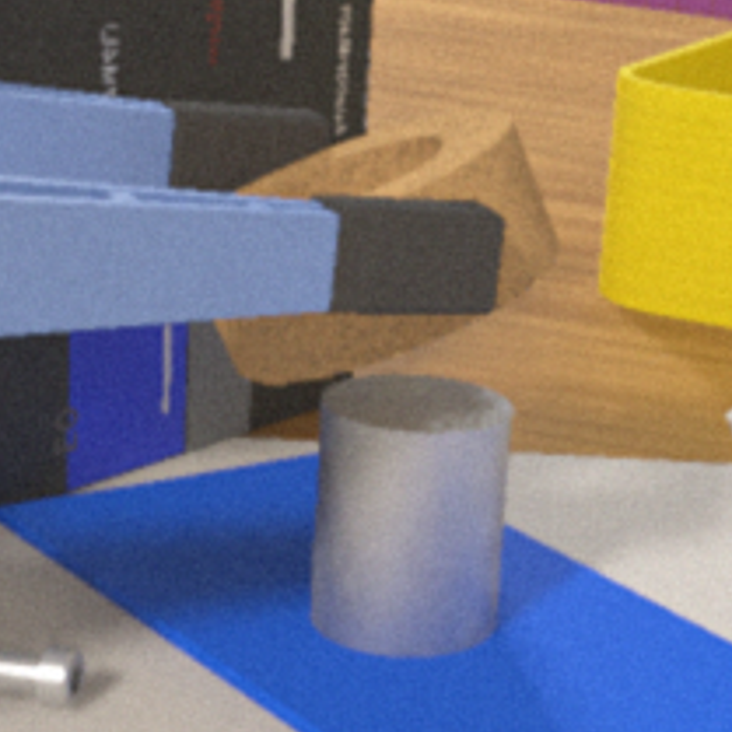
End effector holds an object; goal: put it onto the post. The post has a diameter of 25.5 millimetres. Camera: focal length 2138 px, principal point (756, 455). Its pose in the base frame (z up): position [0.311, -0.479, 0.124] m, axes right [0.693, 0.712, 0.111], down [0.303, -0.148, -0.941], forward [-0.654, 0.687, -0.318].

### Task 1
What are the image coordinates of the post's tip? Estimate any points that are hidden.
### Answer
(417, 402)

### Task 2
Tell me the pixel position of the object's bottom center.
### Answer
(399, 304)

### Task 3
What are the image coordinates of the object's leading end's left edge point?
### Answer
(237, 362)

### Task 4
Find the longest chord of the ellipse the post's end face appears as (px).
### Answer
191 px

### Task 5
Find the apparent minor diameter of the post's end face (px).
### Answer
58 px

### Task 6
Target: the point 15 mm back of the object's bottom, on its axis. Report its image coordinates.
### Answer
(355, 199)

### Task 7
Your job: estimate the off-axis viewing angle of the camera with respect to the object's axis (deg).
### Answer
75 degrees

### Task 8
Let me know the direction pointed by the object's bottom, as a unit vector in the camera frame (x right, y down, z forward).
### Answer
[0.31, 0.87, 0.38]

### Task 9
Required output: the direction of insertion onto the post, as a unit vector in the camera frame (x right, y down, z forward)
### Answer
[-0.11, 0.94, 0.32]

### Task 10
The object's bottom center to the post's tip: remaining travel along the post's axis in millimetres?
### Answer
14.5 mm

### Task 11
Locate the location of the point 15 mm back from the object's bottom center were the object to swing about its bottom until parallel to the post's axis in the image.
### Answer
(405, 191)

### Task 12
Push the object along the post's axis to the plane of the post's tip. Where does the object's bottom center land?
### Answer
(392, 410)

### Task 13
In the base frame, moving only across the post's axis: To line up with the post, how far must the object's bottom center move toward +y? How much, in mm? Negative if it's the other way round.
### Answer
4.9

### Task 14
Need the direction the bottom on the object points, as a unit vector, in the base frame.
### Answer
[0.23, 0.35, -0.91]

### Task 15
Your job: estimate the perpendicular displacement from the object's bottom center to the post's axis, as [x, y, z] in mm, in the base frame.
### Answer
[-1.2, 4.9, 0.0]

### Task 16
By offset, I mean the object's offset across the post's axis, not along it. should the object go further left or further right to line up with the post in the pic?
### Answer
further right

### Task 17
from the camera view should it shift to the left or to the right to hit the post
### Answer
to the right

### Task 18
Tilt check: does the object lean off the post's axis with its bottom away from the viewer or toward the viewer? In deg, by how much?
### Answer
Away, 1 degree

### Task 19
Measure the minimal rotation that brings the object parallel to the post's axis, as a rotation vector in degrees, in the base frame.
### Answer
[-21, 14, 0]

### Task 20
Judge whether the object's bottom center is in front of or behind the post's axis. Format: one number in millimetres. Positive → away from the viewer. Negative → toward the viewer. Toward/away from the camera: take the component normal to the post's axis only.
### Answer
-3.9

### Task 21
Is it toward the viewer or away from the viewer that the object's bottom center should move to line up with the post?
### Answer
Away

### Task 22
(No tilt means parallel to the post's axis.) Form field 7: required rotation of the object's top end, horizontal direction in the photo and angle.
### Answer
Right, 25°

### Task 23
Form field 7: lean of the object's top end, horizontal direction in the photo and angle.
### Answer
Left, 25°

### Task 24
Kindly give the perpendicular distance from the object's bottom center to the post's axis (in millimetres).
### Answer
5.1 mm
